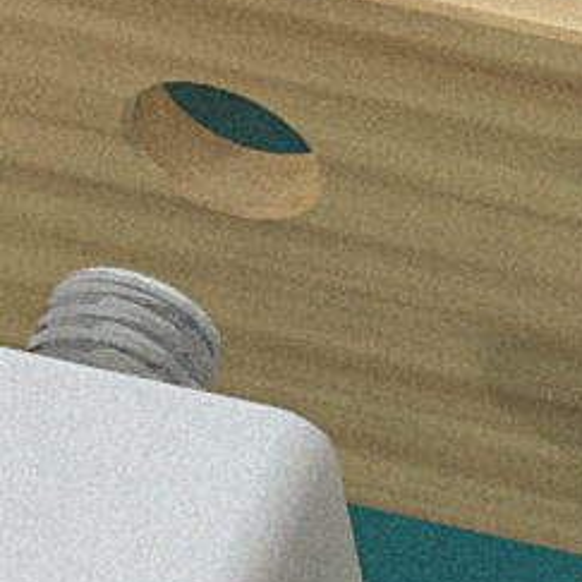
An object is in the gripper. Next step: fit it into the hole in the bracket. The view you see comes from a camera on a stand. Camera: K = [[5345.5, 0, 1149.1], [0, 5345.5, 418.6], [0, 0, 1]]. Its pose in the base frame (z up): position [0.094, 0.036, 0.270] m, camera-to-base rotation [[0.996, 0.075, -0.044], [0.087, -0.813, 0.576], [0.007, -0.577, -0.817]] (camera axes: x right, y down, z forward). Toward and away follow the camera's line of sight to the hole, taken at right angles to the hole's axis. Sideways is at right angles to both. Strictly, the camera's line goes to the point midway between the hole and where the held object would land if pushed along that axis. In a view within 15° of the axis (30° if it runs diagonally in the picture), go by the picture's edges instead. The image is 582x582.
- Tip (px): (139, 320)
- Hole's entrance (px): (221, 151)
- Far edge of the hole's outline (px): (199, 199)
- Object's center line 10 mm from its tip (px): (55, 503)
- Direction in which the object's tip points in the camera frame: [0.25, -0.79, 0.56]
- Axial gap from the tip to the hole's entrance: 10.8 mm
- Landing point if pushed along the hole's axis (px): (226, 131)

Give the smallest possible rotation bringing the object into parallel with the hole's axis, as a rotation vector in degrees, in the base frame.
[0, 0, 0]

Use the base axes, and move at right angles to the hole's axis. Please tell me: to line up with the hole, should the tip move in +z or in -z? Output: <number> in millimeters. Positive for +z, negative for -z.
-1.6

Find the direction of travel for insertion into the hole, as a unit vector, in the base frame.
[0.17, 0.99, 0.00]

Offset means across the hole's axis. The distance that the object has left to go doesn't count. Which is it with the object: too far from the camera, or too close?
Too close to the camera, 1.6 mm.
